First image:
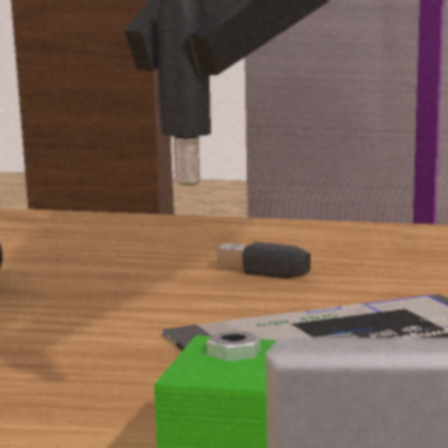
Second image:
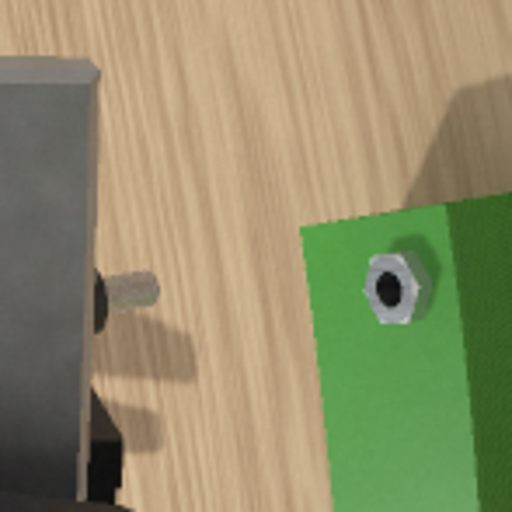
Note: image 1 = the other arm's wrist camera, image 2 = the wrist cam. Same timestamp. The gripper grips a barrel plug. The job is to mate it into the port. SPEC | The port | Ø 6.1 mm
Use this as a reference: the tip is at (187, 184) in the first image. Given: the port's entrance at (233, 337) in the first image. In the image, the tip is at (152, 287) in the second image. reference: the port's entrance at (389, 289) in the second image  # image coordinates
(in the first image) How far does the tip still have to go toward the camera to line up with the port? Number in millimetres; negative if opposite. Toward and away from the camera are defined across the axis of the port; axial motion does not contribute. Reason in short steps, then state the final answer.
The first image: tip at (187, 184), port at (233, 337)
The second image: tip at (152, 287), port at (389, 289)
Let g be the gap along the axis, d the offset away from the first image's camera, and s the offset to the right in the first image
s ≈ -9.3 mm
In the first image it looks 33.4 mm out along the axis: 0.95 g + 0.3 d = 33.4
In the second image it looks 34.6 mm out along the axis: 0.72 g - 0.68 d - 0.1 s = 34.6
Solving: g = 38.1 mm, d = -9.2 mm
Final answer: -9.2
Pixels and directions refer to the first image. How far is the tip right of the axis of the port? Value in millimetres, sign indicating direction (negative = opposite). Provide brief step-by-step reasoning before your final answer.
Tip at (187, 184), port at (233, 337)
Gap along the axis ≈ 37.9 mm
Pushed straight in, it lands at (193, 350)
Its miss has a component of 40.2 px left
Scale that way ≈ 4.35 px/mm
Offset = 40.2 / 4.35 = 9.2 mm
Final answer: -9.2
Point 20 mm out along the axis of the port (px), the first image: (231, 255)
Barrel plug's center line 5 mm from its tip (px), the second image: (124, 292)
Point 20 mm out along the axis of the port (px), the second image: (296, 310)
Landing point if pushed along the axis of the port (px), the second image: (338, 253)
